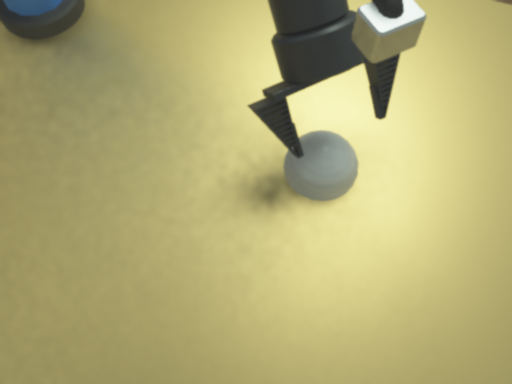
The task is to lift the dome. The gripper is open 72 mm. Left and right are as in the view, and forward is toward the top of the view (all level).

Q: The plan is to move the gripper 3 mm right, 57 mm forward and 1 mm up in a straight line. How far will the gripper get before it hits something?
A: All the way
